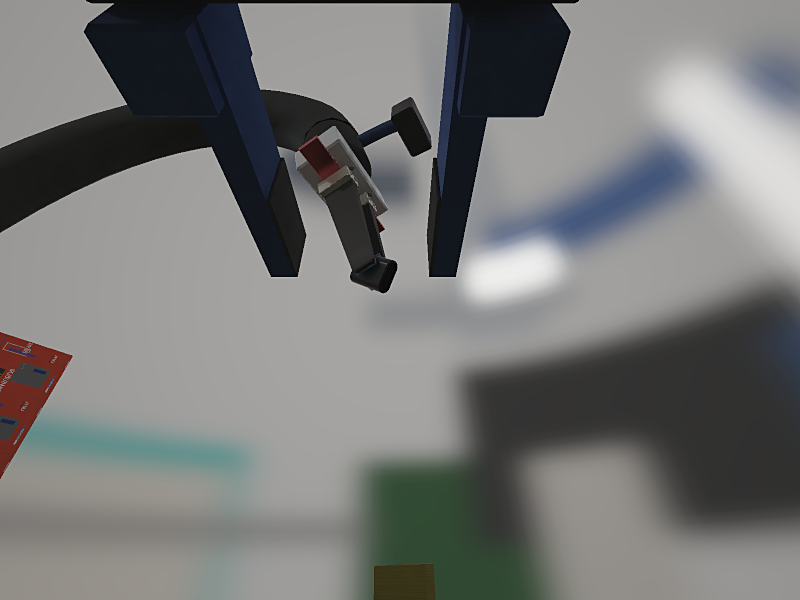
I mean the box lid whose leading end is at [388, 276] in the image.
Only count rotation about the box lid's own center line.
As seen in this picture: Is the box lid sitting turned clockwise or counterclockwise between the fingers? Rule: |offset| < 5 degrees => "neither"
counterclockwise
